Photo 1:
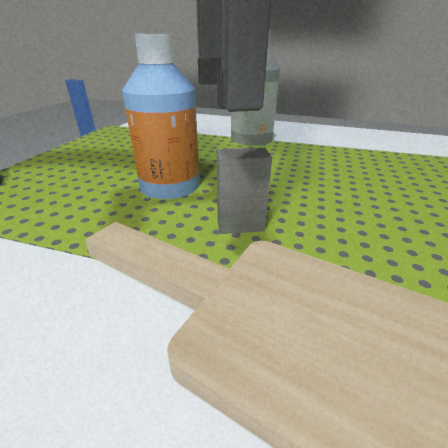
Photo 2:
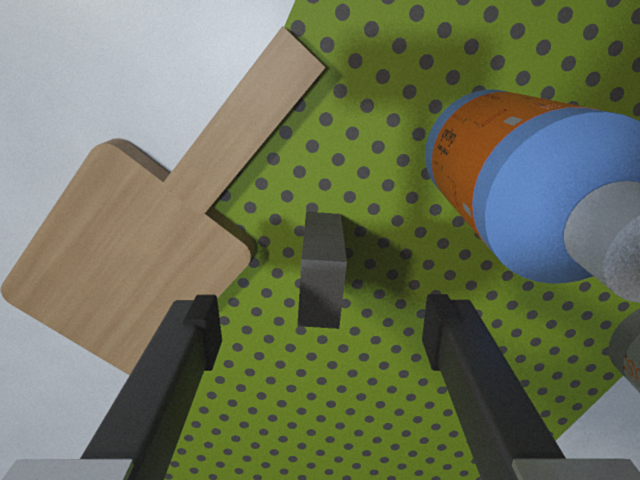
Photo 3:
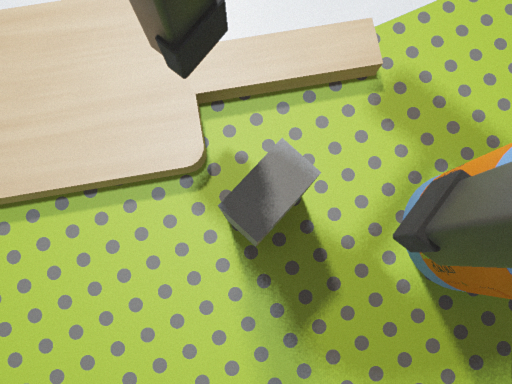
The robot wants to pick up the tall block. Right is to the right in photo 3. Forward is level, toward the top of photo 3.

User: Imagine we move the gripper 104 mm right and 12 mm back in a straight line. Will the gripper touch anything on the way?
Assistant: Yes.
